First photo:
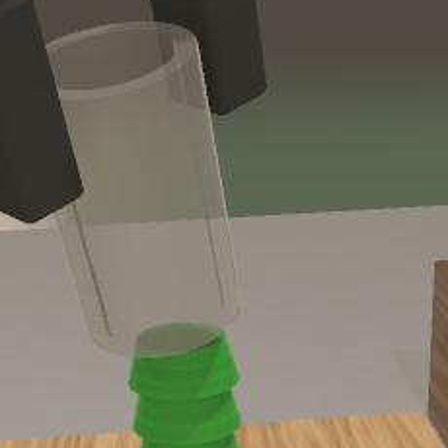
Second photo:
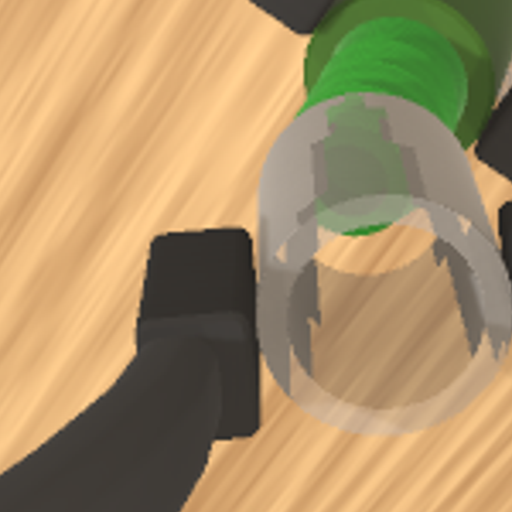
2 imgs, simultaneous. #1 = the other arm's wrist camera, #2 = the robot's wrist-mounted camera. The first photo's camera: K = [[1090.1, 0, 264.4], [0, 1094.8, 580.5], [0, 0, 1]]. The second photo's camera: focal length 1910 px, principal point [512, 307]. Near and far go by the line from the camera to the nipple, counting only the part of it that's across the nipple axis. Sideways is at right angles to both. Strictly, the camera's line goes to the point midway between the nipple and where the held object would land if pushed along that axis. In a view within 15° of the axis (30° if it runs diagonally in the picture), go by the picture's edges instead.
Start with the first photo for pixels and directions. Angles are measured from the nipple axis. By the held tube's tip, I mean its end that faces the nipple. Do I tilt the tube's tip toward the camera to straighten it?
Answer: Yes.

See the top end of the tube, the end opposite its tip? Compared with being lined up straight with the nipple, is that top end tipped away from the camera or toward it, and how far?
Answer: Toward the camera, 15 degrees.

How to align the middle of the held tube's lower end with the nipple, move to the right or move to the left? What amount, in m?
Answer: right, 0.0019 m

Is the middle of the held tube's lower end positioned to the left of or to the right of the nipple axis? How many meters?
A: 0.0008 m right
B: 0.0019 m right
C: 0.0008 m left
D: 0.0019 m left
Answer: D

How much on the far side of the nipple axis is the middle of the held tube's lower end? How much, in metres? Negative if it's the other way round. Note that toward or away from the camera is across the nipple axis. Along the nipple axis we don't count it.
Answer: -0.0016

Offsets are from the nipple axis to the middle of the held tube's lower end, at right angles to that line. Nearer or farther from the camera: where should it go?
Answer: farther

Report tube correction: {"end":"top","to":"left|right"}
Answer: {"end":"top","to":"right"}

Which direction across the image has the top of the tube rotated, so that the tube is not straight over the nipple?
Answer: Left
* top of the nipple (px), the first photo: [180, 336]
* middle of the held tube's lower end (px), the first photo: [164, 312]
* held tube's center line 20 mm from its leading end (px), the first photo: [130, 165]
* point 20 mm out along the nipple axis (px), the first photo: [169, 178]
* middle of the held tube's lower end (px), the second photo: [366, 197]
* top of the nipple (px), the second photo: [349, 181]
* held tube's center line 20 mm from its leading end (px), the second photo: [378, 267]
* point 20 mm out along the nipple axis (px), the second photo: [301, 276]
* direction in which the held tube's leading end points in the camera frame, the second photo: [-0.12, -0.35, 0.93]
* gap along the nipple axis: 0.0038 m
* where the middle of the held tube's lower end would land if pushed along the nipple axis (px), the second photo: [374, 180]
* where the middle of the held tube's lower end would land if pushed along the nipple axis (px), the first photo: [166, 341]

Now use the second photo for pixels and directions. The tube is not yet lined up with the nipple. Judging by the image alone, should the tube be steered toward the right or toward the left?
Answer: Toward the left
